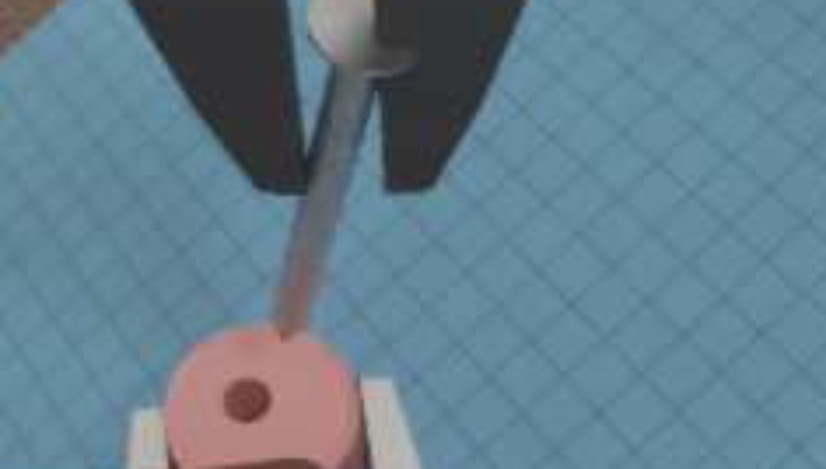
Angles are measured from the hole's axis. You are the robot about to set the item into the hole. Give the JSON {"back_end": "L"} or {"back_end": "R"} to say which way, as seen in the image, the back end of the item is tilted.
{"back_end": "R"}

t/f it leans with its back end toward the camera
true

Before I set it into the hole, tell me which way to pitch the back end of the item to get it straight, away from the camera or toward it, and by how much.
Away from the camera by 3°

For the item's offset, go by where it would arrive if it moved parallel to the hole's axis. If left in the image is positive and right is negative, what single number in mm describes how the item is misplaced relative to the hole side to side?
-6.5 mm

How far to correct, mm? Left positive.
6.5 mm

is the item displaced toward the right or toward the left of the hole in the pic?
toward the right
